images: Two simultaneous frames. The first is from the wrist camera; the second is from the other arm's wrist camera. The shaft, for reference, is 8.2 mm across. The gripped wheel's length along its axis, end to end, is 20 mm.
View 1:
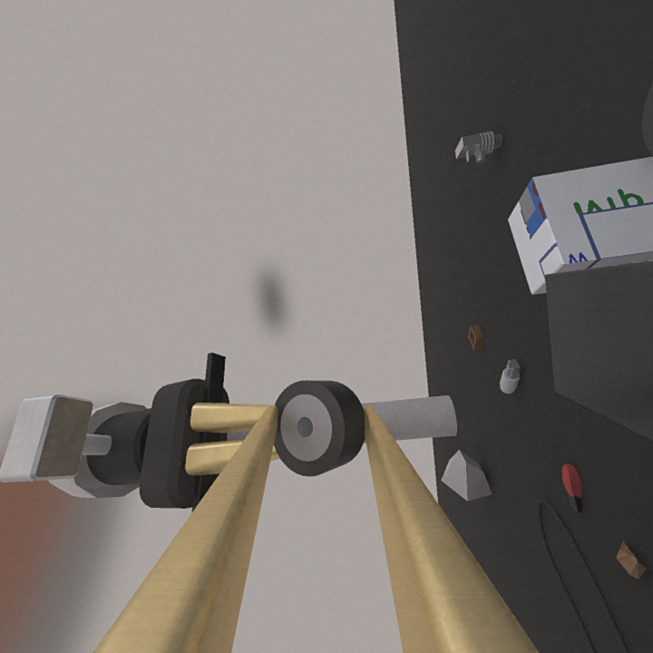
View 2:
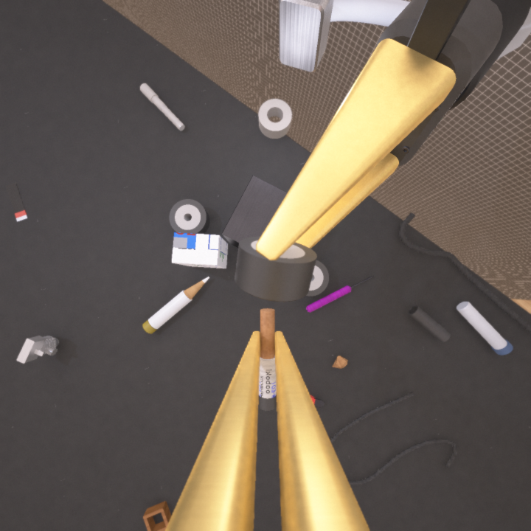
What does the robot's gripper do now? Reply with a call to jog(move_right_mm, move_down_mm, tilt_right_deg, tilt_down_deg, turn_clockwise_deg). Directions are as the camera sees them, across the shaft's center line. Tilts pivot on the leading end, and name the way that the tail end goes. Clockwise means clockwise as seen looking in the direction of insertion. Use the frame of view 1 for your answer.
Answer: jog(5.9, -2.6, 18, -10, 0)

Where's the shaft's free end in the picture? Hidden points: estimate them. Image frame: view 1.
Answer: (348, 419)

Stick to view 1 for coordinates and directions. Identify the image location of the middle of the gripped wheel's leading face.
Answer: (330, 422)

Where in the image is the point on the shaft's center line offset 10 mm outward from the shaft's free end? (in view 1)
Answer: (344, 417)

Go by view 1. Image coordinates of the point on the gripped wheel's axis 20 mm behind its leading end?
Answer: (305, 426)

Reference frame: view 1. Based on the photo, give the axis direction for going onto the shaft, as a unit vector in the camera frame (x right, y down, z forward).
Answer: [0.26, 0.36, 0.89]

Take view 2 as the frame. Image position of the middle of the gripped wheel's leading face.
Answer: (271, 283)

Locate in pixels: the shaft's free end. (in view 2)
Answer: (267, 309)

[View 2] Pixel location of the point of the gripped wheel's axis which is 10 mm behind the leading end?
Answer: (274, 266)

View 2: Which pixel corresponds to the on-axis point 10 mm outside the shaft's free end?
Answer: (267, 292)

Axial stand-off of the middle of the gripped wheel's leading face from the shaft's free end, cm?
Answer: 1.6 cm

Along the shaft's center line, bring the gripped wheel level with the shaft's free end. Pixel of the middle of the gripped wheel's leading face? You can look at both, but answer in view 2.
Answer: (271, 312)

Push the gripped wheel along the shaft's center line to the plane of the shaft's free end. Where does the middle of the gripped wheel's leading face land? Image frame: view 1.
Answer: (337, 425)
